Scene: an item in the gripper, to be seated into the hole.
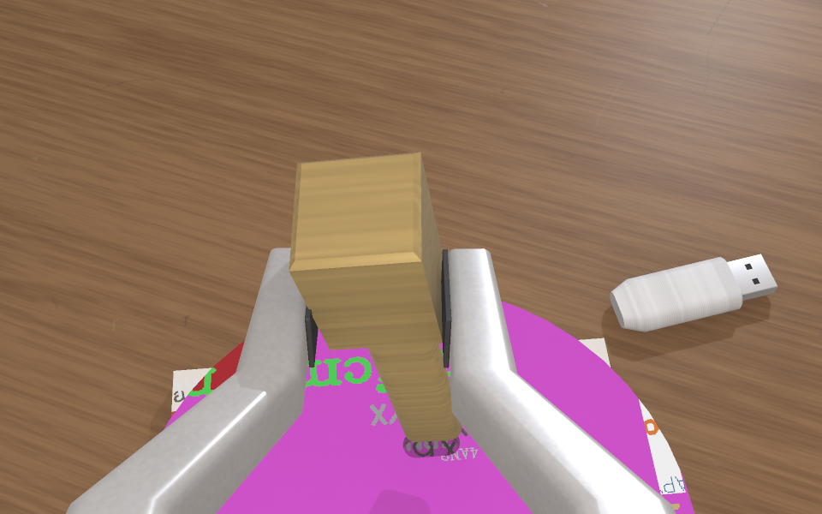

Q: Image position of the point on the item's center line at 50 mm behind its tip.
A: x=399, y=332
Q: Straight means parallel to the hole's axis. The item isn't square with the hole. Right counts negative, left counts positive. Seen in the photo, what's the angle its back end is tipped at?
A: 9°
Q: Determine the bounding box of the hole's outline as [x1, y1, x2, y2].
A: [403, 429, 459, 457]
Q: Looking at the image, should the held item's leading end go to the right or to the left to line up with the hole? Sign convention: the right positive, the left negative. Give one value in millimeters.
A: 0.0
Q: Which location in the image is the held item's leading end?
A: x=432, y=428
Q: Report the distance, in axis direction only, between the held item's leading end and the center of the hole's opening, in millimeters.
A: 9.7 mm
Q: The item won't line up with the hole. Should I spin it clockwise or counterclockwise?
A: Spin it 5° counterclockwise.
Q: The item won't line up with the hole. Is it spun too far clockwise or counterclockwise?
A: It's spun 5° too far clockwise.
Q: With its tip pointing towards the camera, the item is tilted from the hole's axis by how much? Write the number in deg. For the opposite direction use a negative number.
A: -1
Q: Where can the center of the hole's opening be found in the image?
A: x=431, y=443
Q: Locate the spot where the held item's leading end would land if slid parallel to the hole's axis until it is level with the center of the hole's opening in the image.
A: x=431, y=443
